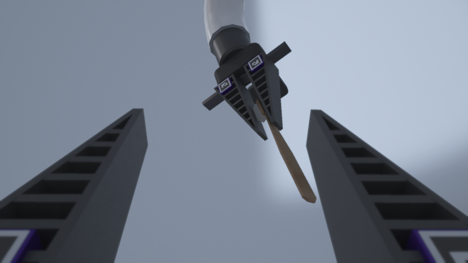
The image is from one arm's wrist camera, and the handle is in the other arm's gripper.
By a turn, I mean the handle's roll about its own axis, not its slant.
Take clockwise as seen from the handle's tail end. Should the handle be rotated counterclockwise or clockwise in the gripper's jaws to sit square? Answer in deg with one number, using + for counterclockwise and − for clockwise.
+21.2

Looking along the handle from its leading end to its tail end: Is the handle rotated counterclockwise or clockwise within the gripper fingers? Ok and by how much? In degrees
21.2 deg counterclockwise

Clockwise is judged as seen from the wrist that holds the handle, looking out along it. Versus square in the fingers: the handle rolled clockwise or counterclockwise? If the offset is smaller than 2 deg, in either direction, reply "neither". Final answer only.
Clockwise

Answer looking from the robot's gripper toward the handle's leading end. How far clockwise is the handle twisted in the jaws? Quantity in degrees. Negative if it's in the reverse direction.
+21.2
